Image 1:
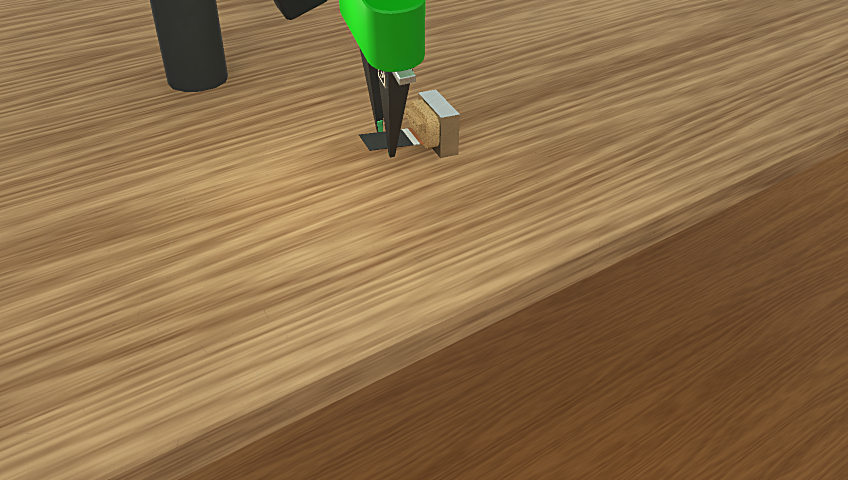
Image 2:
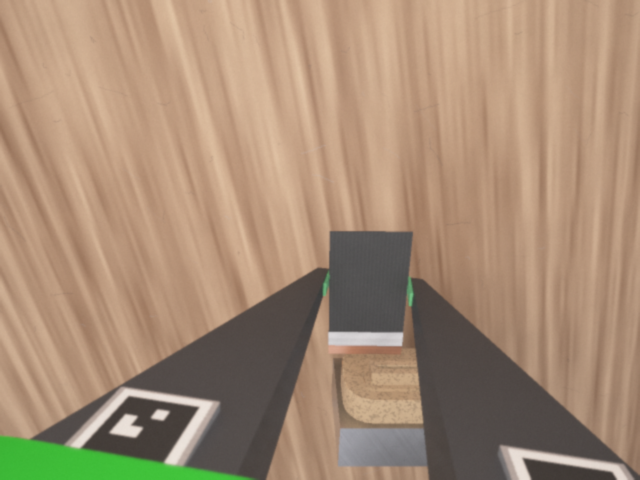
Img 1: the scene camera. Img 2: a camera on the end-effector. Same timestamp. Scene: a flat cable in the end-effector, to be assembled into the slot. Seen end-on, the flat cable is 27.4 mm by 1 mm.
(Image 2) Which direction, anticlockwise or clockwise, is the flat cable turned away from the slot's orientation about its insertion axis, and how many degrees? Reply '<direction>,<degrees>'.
clockwise,3.1
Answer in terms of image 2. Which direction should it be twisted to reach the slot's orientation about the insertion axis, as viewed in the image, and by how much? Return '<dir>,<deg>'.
counterclockwise,3.1
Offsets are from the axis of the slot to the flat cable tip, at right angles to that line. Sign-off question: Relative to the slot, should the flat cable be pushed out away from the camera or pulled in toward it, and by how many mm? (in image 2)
In toward the camera, 2.0 mm
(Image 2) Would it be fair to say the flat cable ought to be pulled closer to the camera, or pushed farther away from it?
pulled
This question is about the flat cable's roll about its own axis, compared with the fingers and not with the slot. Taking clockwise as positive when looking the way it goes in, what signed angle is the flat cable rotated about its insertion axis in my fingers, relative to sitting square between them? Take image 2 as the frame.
-7.6°
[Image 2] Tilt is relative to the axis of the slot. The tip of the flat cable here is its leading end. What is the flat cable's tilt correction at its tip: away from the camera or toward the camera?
The tip needs 5.6° toward the camera.
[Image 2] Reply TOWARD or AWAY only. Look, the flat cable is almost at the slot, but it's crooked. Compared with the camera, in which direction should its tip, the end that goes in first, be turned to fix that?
TOWARD
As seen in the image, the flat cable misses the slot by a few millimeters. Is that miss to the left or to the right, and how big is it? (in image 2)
To the left, 19.4 mm
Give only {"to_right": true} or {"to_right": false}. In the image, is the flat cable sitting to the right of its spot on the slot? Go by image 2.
{"to_right": false}
